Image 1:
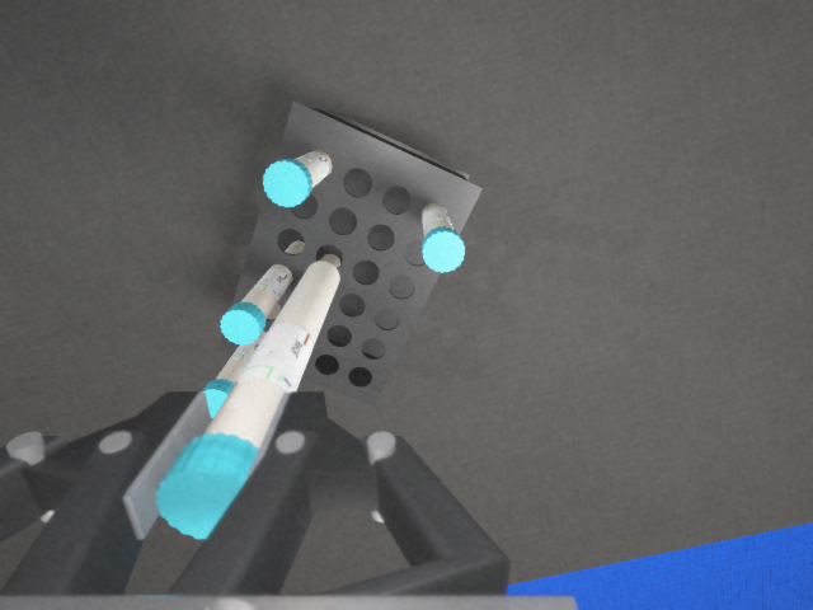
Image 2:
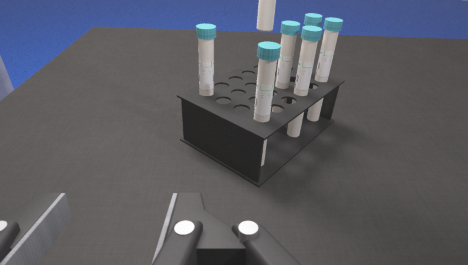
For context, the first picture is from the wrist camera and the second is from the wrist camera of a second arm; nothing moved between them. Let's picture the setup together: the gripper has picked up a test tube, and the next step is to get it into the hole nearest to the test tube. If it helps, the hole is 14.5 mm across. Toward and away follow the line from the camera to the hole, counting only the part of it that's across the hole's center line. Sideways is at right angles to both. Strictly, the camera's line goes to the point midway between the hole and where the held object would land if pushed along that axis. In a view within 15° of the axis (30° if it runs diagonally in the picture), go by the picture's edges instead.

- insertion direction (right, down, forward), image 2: [-0.04, 0.83, 0.56]
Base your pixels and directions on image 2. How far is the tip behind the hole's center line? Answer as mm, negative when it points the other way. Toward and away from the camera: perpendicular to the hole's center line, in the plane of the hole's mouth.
7.2
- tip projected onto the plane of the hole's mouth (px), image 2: (258, 96)
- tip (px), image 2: (264, 29)
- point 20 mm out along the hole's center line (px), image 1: (337, 231)
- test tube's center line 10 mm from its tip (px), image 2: (265, 16)
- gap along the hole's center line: 62.0 mm
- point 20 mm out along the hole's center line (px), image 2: (258, 80)
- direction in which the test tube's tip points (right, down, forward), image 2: [-0.04, 0.83, 0.56]
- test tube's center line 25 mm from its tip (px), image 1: (310, 301)
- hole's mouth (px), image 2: (256, 100)
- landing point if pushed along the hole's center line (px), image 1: (344, 235)
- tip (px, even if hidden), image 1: (323, 276)
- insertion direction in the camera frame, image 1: [0.00, -0.41, 0.91]
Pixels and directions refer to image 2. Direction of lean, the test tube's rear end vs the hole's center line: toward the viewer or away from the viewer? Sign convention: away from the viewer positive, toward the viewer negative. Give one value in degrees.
0
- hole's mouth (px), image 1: (343, 221)
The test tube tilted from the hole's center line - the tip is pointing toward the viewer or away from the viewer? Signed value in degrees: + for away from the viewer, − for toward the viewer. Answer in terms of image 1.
0
